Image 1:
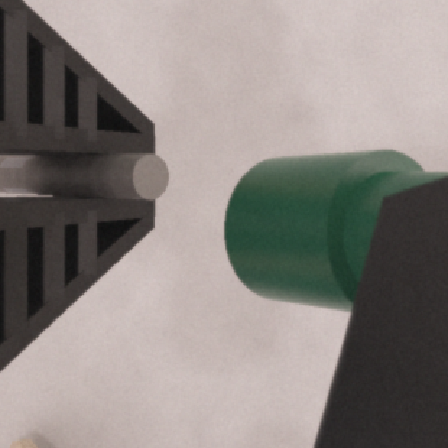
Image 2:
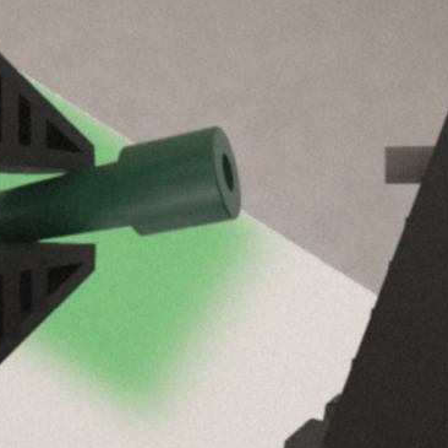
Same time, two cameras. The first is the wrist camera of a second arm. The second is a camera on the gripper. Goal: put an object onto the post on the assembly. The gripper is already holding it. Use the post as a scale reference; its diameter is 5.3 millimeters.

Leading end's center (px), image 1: [281, 228]
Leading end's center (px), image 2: [228, 172]
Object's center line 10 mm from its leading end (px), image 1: [353, 231]
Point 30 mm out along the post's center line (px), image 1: [364, 180]
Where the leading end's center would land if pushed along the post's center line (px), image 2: [384, 171]
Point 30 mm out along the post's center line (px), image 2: [183, 167]
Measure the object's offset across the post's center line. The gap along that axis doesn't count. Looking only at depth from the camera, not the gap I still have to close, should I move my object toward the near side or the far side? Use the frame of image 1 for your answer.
Toward the far side.
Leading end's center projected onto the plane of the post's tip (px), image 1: [137, 218]
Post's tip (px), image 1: [151, 176]
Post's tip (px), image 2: [385, 165]
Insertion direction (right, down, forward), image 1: [-0.77, -0.01, 0.64]
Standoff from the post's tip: 2.17 cm
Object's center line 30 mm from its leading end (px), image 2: [43, 210]
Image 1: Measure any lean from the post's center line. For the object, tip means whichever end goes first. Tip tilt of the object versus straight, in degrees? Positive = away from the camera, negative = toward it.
+10.6°
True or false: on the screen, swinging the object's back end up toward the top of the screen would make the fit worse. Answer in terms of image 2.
False
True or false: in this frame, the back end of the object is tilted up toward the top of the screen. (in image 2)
False
